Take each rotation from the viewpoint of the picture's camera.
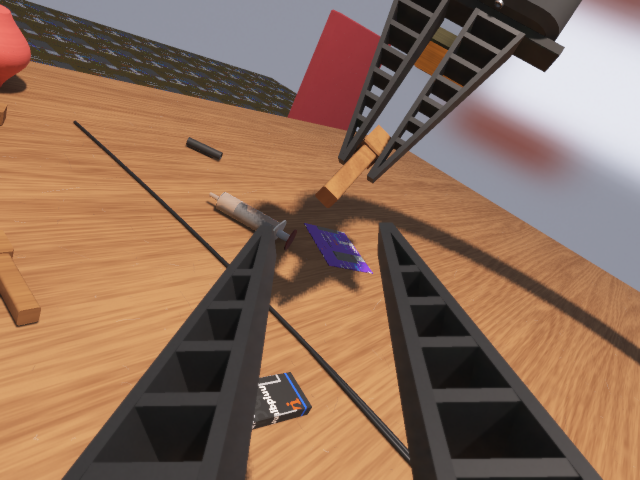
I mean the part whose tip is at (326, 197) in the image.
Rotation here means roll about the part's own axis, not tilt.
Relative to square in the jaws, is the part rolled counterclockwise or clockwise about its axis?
Clockwise
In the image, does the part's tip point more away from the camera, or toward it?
Toward
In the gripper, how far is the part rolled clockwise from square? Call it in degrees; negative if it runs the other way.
17
